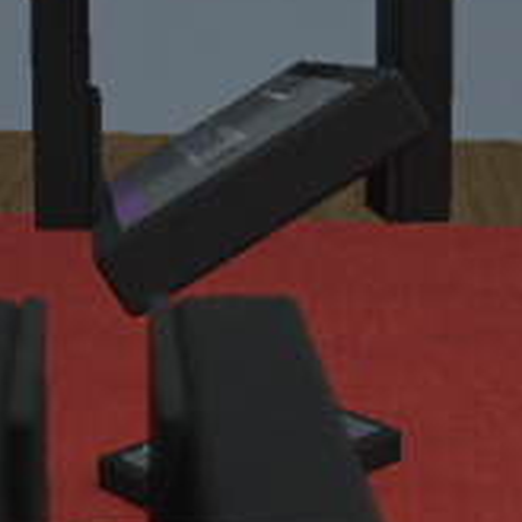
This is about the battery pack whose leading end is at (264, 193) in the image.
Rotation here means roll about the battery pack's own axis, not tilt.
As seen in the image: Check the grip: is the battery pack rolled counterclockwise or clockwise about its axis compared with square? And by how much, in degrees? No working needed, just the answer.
31 deg counterclockwise
